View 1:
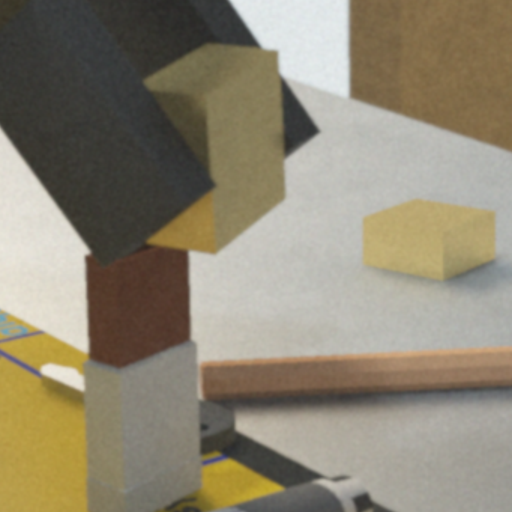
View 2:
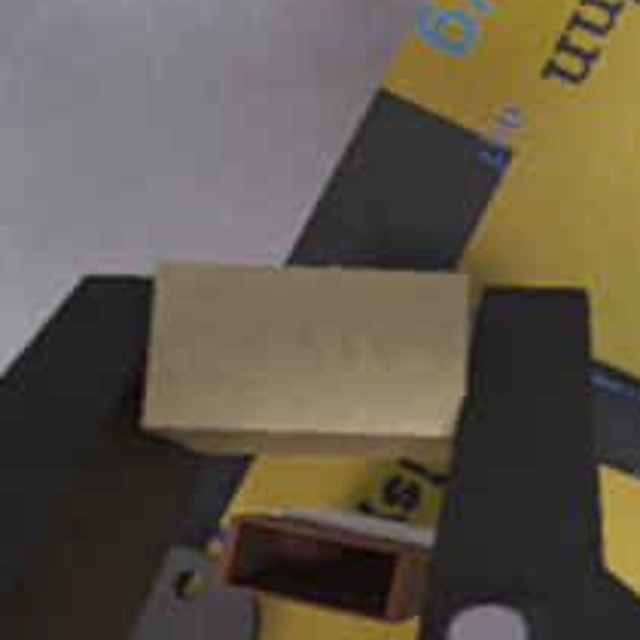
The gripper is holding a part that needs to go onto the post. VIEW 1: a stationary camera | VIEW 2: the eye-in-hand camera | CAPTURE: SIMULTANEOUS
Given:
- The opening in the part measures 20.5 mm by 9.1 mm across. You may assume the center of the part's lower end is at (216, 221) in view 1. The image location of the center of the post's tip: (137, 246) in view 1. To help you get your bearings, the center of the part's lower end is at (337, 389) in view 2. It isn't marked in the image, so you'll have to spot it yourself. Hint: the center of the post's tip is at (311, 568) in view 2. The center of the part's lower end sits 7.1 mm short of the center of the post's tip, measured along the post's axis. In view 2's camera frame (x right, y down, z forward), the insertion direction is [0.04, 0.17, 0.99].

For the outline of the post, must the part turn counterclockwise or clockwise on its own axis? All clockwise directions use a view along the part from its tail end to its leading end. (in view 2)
Clockwise
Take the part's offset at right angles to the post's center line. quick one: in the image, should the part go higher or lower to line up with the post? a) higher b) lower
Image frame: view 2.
b
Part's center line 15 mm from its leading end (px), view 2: (322, 368)
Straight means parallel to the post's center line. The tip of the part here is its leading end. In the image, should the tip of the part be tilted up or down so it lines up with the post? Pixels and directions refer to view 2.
up
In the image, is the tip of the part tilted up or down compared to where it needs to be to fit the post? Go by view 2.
down
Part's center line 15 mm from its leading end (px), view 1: (210, 134)
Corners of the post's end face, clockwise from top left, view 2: (230, 513), (411, 551), (394, 625), (212, 586)
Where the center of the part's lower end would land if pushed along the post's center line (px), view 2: (353, 396)
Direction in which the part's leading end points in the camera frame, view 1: [0.10, 0.94, 0.34]
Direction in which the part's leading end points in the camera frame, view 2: [-0.10, 0.19, 0.98]
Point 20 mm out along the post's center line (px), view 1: (133, 132)
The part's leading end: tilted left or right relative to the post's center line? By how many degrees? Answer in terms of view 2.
Left, 8.1°
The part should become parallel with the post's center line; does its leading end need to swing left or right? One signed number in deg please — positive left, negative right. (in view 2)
-8.1
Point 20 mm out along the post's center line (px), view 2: (255, 576)
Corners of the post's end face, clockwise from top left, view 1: (84, 254), (157, 231), (189, 237), (116, 262)
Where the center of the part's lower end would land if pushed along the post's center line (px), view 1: (217, 263)
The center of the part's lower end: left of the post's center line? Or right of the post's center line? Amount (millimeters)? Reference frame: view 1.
Right, 13 mm
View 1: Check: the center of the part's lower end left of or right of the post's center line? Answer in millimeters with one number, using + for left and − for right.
-13
